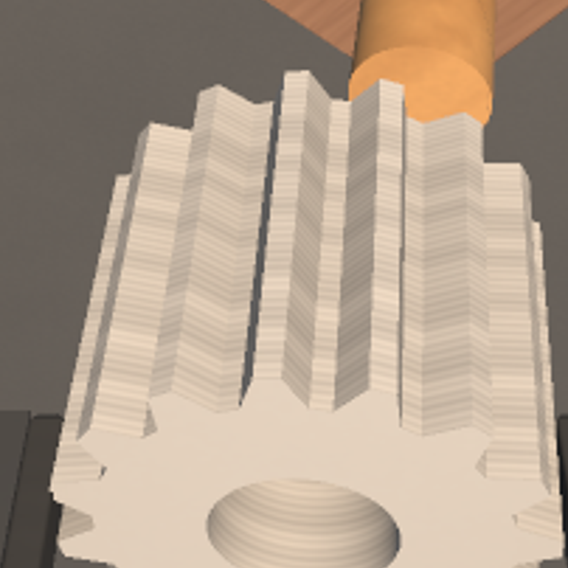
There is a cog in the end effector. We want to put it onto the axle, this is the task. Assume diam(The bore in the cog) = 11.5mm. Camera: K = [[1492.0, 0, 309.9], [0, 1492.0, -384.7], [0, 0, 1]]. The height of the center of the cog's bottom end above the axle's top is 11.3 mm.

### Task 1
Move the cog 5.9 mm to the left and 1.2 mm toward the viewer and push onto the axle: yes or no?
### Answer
No. That move goes the wrong way. Swing the cog's back end 4° to the left, pivoting on its leading end. Move the cog 5.9 mm to the right and 1.2 mm toward the viewer. Then guide it straight on.

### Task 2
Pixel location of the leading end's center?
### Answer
(325, 221)

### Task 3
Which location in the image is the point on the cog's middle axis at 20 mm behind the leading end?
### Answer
(305, 506)

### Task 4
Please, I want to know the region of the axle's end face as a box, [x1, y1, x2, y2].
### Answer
[348, 47, 492, 147]

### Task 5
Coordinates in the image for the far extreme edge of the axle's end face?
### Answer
(413, 146)

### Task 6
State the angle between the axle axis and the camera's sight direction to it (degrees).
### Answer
48°

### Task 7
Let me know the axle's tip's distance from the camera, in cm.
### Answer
12.1 cm

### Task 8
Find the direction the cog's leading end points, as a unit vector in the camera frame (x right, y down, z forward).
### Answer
[0.07, -0.51, 0.86]

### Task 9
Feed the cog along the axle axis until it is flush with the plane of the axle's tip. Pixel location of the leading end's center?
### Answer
(343, 97)

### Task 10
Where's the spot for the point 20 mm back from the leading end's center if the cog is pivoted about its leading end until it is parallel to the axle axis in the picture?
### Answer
(283, 505)

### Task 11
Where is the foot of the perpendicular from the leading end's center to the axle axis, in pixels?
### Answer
(408, 223)
